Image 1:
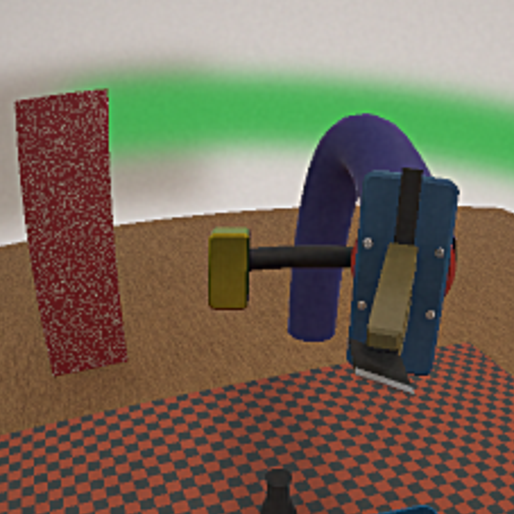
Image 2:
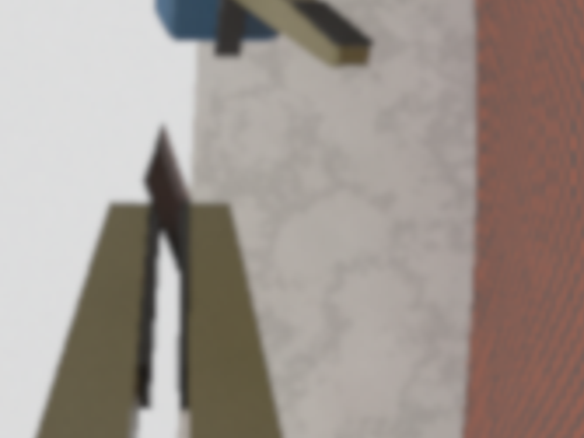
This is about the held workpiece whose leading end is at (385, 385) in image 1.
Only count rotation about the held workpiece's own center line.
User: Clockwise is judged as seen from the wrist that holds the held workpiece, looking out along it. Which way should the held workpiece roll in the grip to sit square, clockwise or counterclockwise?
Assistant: clockwise
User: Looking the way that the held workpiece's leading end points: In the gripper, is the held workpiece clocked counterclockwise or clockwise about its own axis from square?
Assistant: counterclockwise
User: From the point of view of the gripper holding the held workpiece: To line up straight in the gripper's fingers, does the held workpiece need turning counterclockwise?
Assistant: no
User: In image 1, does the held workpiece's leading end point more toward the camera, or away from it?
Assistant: toward
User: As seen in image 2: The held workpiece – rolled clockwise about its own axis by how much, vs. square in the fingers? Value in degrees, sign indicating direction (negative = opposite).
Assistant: -18
